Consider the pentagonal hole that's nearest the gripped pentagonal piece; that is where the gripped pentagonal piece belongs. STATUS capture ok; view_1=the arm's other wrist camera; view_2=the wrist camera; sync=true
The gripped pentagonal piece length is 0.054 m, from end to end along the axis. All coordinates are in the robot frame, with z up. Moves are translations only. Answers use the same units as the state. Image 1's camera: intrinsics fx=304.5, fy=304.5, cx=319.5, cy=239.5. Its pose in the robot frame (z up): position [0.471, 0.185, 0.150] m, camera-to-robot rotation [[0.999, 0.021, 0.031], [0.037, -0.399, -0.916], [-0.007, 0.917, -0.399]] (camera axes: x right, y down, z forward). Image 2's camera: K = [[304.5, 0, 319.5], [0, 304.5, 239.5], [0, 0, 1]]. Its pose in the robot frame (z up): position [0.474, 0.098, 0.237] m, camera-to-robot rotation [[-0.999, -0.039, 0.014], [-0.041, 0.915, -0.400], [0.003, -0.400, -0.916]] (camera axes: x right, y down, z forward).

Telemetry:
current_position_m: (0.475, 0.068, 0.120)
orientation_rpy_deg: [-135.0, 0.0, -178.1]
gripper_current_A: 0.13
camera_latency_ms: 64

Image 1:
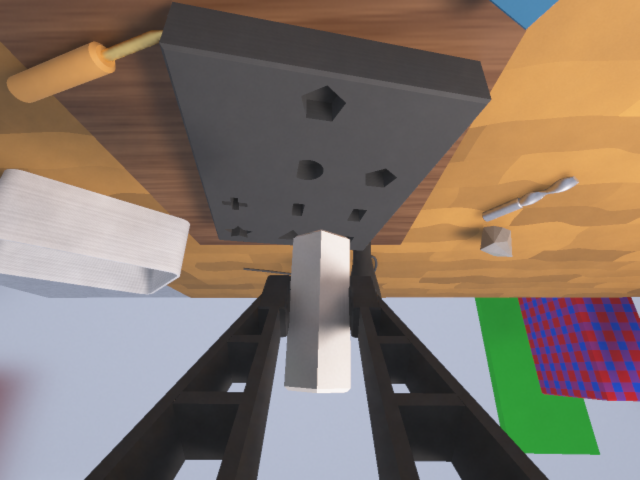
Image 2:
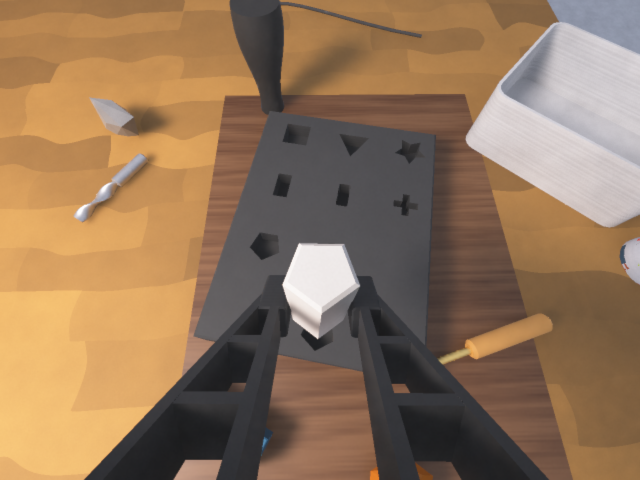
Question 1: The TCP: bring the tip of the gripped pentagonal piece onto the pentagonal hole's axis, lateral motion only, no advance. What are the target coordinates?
(0.475, 0.068, 0.120)
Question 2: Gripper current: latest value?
0.13 A
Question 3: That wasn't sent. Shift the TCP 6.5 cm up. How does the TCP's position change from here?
(0.000, 0.000, 0.065)
